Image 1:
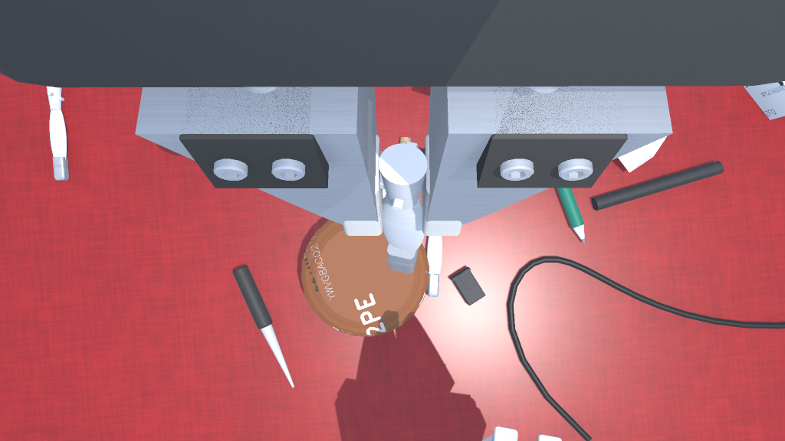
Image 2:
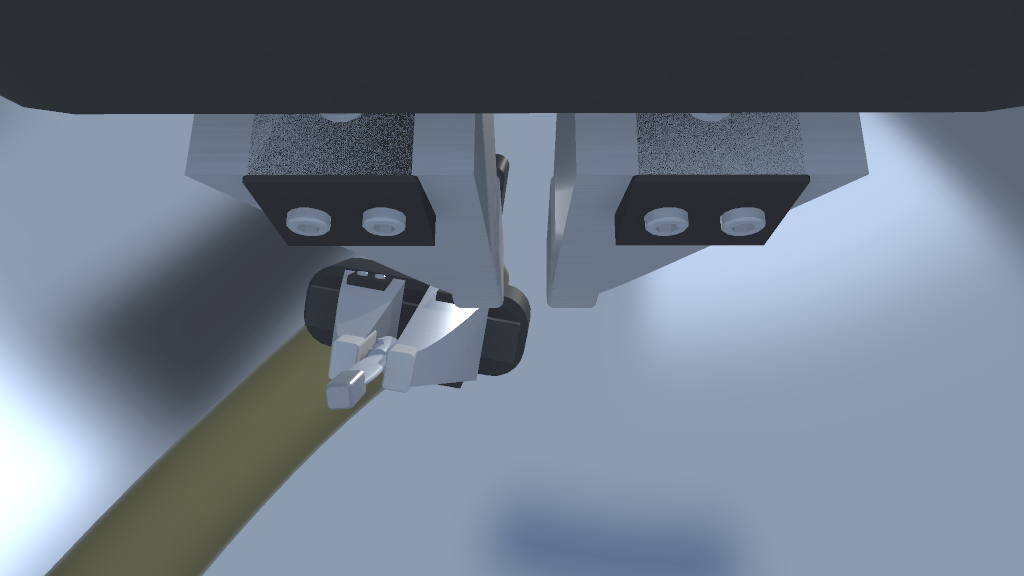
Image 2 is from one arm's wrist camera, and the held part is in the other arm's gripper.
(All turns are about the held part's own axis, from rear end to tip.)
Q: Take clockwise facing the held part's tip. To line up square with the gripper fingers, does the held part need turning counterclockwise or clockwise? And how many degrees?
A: 14° clockwise
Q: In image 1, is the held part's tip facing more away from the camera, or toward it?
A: away
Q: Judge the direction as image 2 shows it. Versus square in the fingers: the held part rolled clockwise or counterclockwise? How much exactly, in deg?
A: 14° counterclockwise
